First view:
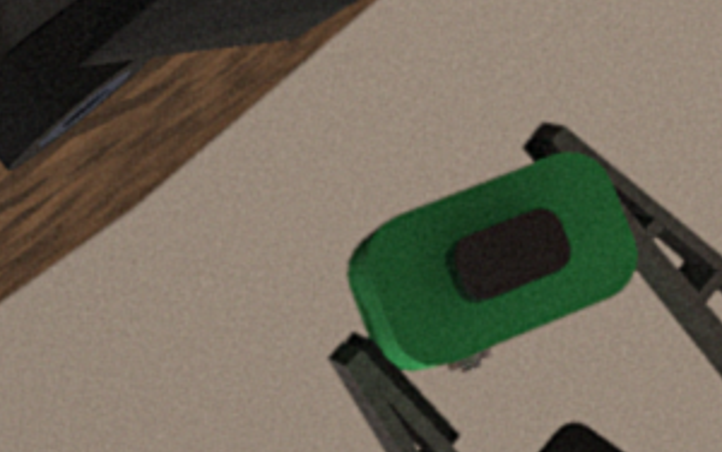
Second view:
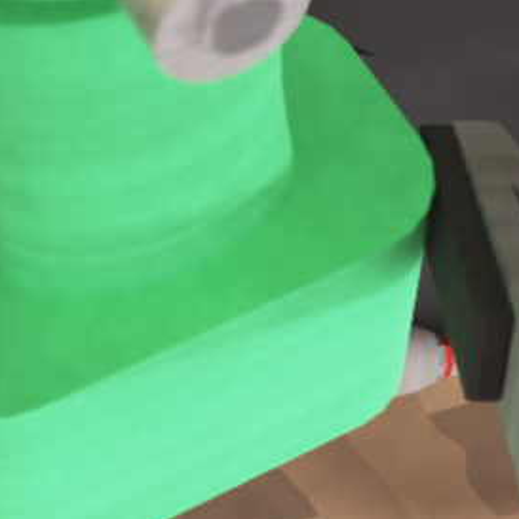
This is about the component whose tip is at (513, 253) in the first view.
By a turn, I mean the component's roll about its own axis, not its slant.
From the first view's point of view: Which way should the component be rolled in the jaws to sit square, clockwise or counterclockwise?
counterclockwise
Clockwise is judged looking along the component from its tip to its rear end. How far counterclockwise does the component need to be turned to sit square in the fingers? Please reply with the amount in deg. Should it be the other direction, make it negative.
26
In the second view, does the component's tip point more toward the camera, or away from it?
away
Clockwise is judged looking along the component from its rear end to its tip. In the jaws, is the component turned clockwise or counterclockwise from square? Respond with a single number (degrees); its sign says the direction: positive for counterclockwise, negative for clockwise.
26
